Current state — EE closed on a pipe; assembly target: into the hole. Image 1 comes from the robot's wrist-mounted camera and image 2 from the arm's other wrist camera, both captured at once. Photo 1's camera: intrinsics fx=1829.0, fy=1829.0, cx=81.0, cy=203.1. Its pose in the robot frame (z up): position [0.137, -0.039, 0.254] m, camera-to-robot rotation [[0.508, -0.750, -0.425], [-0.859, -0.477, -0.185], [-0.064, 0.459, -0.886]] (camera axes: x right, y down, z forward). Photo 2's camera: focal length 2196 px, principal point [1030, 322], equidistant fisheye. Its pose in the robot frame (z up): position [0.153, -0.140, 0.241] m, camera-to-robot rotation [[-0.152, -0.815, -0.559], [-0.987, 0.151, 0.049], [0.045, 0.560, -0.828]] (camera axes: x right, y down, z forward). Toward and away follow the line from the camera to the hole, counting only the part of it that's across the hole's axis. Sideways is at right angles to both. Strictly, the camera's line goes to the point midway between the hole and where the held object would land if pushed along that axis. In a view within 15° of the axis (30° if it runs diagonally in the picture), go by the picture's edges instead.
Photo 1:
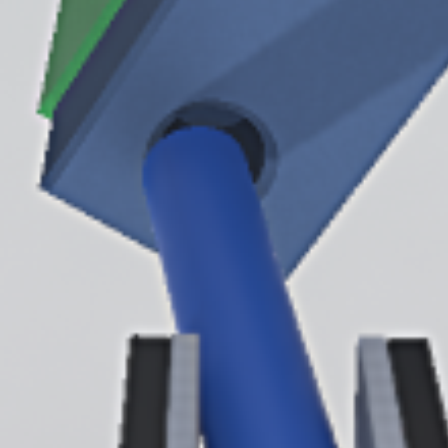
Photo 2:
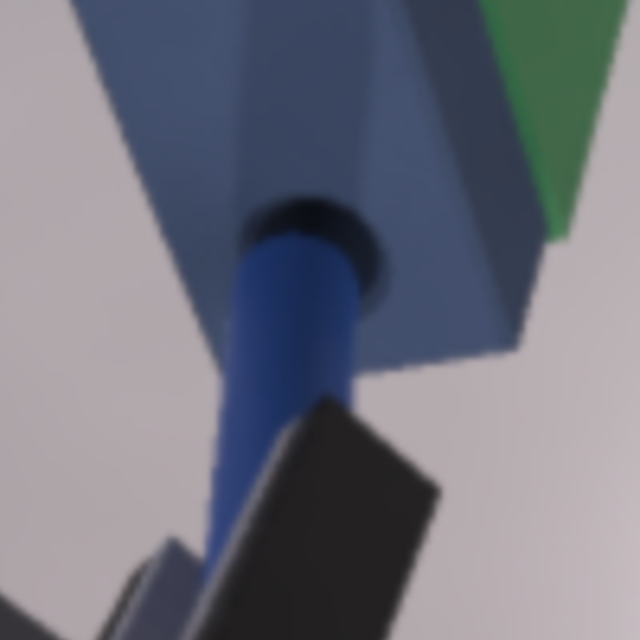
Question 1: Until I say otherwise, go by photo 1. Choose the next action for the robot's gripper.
Swing the pipe's rear end 9.2° left and 6.9° towards the camera, pivoting on its tip. Move the pipe 1.6 mm right. Then push it straight in.
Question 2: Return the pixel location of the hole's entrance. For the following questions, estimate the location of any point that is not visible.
[211, 161]
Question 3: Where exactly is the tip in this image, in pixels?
[194, 171]
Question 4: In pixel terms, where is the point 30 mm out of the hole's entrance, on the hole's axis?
[210, 329]
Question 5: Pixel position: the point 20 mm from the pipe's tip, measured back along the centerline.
[230, 303]
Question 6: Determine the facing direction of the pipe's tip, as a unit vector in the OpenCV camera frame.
[-0.10, -0.56, 0.82]
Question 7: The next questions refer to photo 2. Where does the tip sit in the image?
[295, 289]
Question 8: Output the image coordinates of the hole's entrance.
[314, 261]
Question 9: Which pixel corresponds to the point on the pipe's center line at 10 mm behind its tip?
[289, 362]
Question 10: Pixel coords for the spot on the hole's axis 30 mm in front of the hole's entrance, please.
[216, 508]
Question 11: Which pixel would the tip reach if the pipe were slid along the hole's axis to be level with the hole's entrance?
[301, 273]
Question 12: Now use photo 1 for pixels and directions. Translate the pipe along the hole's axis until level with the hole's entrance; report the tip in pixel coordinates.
[194, 160]
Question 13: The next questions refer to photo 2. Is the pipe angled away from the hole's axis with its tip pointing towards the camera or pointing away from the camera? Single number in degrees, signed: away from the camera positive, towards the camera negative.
6.3
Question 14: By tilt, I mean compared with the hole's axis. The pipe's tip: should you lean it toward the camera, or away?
toward
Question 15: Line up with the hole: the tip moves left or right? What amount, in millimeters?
0.6 mm right
